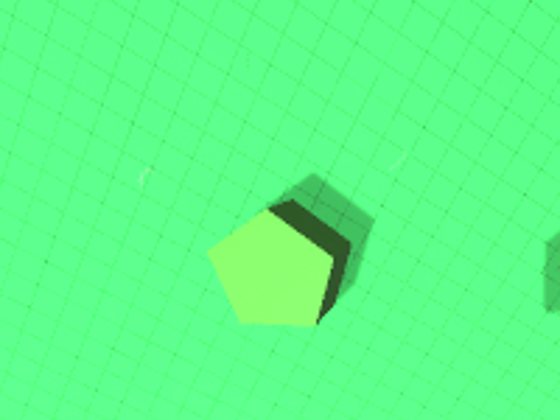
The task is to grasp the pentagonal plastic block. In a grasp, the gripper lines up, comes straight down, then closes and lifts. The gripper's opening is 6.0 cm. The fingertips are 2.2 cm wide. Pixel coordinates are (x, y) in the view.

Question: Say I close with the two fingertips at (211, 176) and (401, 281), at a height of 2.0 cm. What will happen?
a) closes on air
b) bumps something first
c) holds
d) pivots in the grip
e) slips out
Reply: c
